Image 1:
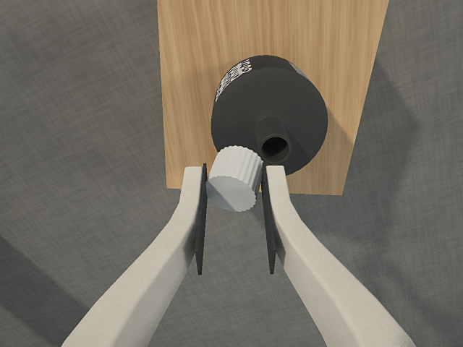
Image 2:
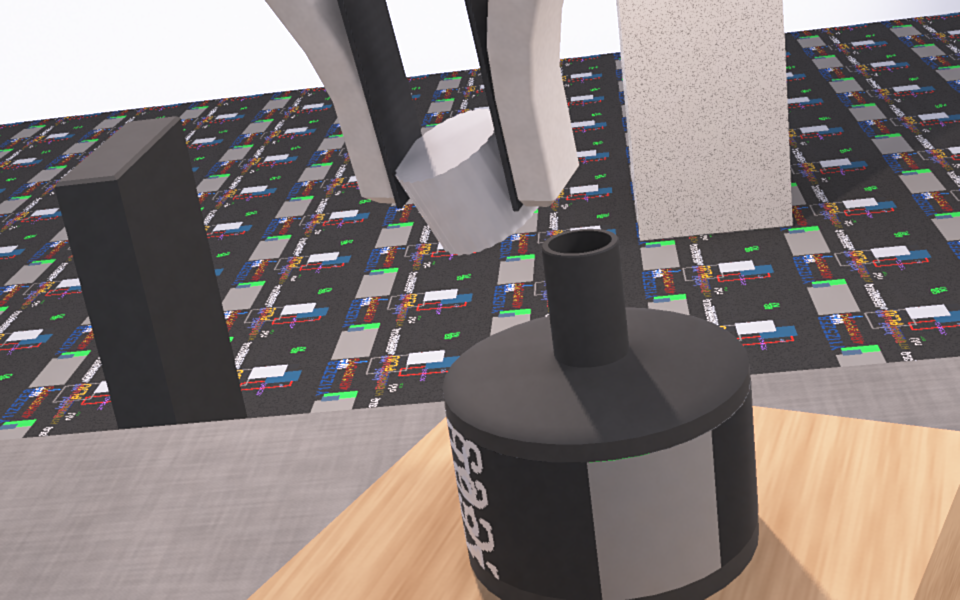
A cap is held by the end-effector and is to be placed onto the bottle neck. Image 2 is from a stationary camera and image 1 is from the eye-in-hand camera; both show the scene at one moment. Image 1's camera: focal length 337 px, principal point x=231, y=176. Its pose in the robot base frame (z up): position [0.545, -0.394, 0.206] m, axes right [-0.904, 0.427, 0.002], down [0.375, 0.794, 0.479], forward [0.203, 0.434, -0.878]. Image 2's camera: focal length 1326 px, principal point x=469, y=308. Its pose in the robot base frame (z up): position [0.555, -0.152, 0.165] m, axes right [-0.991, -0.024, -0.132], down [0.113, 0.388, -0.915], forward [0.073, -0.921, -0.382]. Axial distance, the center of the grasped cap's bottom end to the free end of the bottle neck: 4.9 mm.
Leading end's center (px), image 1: x=240, y=164
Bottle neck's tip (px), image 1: x=275, y=149
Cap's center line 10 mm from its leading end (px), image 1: x=232, y=185
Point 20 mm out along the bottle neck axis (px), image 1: x=282, y=176
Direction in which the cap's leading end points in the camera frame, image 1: [0.26, -0.71, 0.66]
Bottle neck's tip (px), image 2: x=579, y=241
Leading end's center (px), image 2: x=491, y=217
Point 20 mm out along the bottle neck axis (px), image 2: x=566, y=114
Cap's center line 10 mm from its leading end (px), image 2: x=459, y=166
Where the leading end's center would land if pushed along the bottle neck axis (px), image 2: x=495, y=246
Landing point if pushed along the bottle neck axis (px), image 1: x=239, y=158

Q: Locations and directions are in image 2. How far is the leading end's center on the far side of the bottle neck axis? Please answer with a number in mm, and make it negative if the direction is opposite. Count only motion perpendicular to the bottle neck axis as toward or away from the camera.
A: 2

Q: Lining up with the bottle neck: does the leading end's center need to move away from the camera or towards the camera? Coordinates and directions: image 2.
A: Towards

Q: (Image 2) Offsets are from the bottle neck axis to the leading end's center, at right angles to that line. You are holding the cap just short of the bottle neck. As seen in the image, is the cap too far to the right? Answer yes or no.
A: No

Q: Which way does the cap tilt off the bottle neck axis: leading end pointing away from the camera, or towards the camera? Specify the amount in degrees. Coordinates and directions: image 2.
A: Away, 10°

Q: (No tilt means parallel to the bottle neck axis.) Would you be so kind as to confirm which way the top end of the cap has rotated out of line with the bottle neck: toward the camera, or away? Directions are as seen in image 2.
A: Toward

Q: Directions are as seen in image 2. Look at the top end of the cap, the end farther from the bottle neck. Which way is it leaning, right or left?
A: Left

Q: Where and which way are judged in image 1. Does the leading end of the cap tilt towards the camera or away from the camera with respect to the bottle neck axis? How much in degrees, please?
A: Towards, 16°

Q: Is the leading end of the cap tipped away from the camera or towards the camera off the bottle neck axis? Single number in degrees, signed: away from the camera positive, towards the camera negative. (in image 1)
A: -16

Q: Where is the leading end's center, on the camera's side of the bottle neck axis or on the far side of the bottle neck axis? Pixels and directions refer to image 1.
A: Far side

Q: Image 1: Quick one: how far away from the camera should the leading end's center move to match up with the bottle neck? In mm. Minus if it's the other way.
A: -1
